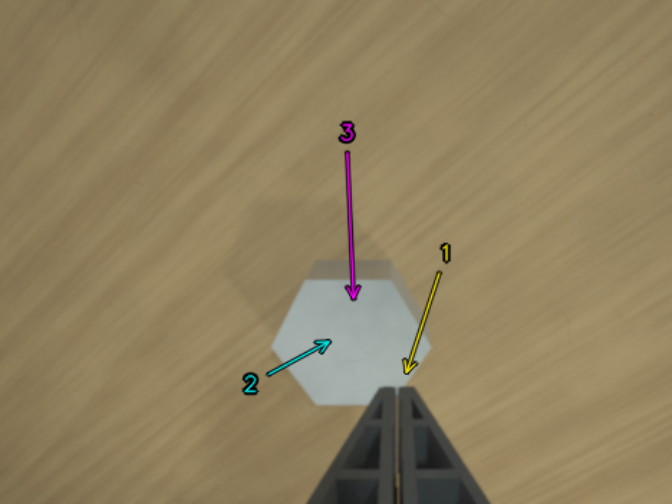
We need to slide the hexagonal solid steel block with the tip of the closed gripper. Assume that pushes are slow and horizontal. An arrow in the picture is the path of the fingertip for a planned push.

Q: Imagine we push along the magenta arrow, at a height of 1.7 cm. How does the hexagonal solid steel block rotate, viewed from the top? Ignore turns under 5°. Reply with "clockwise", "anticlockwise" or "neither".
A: neither
